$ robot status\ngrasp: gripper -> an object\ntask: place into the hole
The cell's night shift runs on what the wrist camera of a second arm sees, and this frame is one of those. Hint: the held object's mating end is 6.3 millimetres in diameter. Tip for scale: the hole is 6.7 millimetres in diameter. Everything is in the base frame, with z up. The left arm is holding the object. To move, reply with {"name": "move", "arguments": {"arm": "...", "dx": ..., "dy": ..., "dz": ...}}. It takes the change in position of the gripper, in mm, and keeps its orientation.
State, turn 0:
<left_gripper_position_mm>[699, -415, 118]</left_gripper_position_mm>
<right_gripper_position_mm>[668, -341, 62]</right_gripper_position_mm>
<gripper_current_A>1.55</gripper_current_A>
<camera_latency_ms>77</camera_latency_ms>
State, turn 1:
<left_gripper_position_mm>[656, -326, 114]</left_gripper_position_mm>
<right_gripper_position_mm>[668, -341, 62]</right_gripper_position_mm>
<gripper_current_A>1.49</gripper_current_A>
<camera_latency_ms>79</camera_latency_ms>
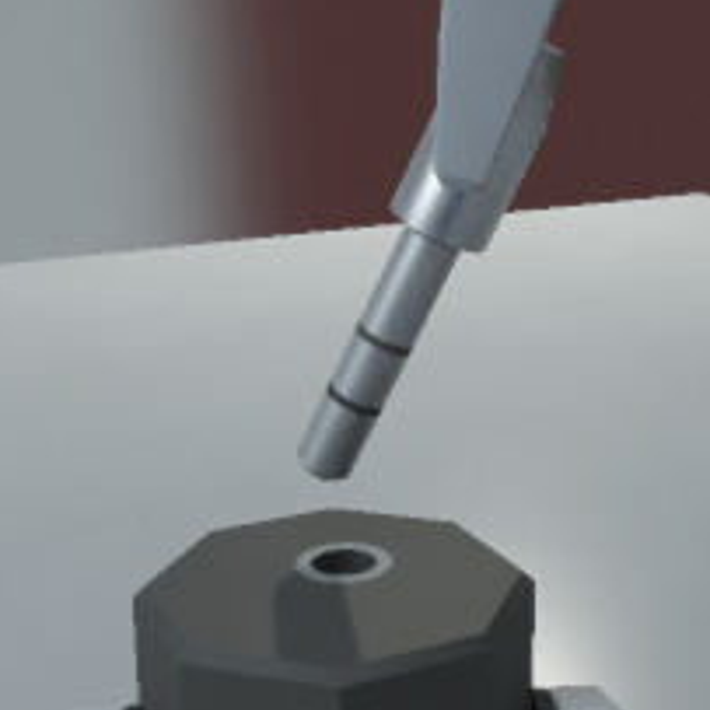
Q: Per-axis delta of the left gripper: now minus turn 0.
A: [-43, 89, -4]
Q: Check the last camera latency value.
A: 79 ms
